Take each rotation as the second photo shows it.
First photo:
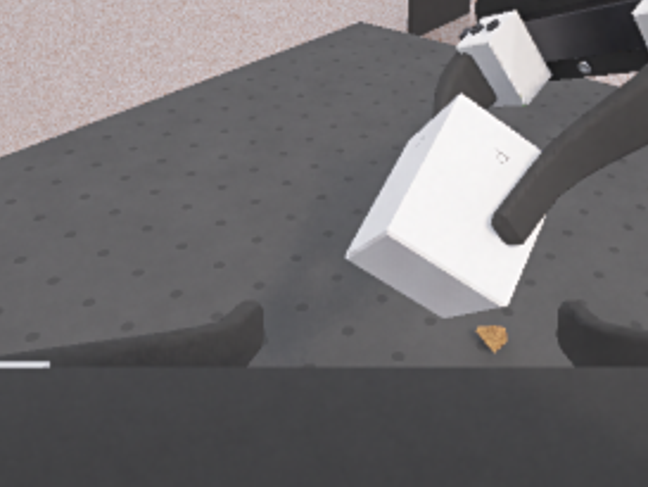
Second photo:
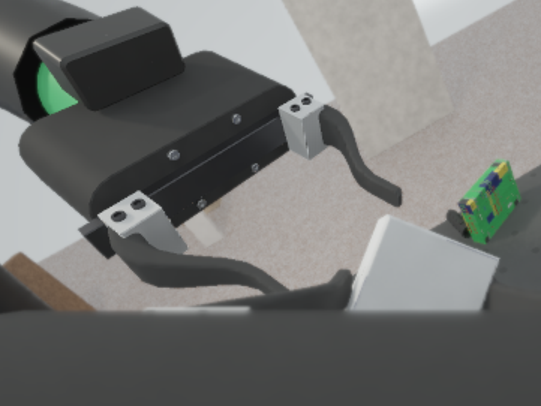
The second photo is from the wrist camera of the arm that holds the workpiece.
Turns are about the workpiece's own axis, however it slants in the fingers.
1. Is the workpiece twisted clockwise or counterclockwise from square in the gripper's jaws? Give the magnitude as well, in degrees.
clockwise, 21.3°
